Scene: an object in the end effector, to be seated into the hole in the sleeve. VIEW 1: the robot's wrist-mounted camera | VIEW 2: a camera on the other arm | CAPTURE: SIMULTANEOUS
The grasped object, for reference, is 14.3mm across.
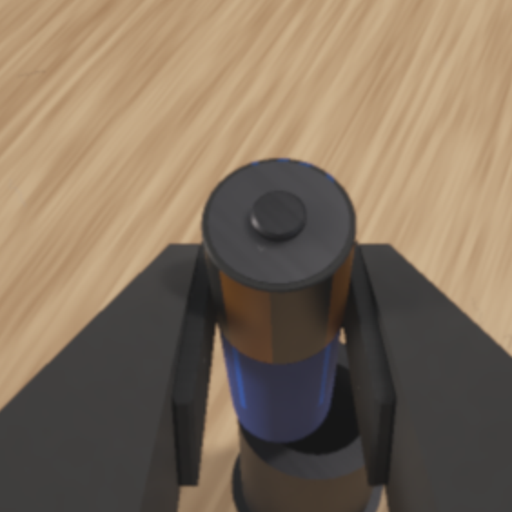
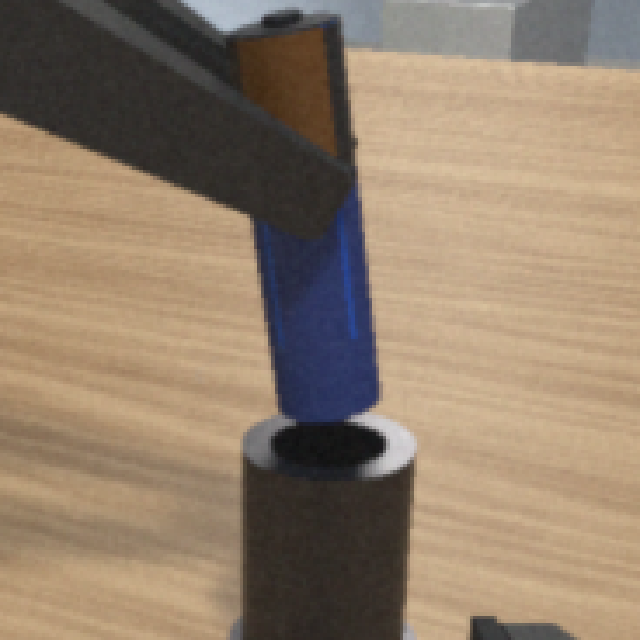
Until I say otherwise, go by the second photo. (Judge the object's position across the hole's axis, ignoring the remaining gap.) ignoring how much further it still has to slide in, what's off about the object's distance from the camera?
it's too far
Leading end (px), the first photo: (281, 395)
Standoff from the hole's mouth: 3.5 mm
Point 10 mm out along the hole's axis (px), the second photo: (330, 374)
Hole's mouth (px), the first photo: (315, 405)
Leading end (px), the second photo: (329, 404)
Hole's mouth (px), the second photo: (328, 443)
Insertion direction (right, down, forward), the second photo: [0.03, 0.86, 0.51]
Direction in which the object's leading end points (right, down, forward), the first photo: [0.02, 0.51, 0.86]
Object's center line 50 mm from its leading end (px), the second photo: (282, 23)

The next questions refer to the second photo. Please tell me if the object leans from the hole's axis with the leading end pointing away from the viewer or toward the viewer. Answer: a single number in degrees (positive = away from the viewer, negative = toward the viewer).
-1
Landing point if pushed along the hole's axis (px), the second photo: (328, 427)
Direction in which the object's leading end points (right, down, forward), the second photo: [0.17, 0.87, 0.47]

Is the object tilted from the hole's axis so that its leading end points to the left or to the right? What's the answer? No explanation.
Right

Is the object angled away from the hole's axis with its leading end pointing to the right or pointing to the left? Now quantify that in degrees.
Right, 8°
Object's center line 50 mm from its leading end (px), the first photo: (278, 219)
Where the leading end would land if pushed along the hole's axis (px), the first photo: (280, 406)
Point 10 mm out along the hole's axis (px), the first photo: (319, 374)
